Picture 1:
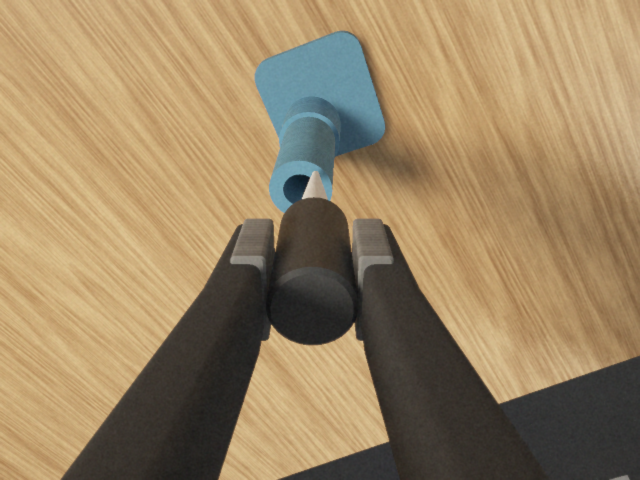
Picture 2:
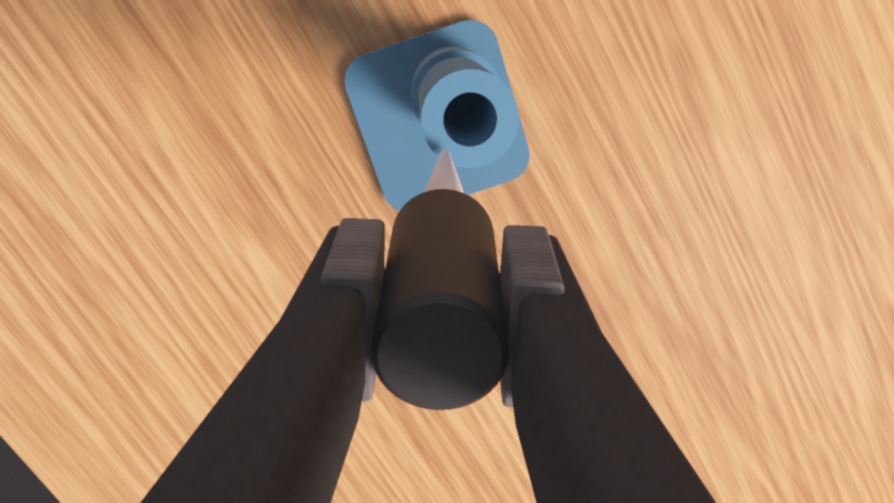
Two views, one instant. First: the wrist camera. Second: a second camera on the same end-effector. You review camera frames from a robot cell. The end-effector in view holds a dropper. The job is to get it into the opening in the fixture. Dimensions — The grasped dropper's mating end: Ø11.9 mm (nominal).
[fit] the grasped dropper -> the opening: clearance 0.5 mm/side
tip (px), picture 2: (445, 154)
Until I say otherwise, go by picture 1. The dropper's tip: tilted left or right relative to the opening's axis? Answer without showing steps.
left
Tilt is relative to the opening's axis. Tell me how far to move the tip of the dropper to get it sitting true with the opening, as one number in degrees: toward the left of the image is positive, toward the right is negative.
-2°
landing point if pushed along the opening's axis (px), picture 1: (316, 170)
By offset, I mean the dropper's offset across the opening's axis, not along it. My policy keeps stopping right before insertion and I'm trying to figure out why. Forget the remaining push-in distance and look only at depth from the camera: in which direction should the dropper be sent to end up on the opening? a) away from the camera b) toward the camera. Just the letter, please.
a
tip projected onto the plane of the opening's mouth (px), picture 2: (444, 152)
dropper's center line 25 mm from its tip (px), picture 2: (444, 191)
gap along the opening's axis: 3.0 mm
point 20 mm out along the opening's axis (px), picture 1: (295, 217)
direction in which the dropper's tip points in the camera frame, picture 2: [0.00, -0.42, 0.91]
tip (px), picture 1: (315, 174)
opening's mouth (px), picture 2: (470, 119)
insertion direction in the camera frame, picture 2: [-0.05, -0.31, 0.95]
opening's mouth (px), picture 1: (300, 190)
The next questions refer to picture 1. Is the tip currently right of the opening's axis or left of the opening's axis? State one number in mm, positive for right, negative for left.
+4.4
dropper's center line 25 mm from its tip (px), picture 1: (315, 198)
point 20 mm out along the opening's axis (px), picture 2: (477, 132)
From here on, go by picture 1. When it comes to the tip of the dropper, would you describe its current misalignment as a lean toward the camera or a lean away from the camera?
Away
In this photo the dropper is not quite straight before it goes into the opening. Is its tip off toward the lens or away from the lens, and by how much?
Away from the lens, 7°
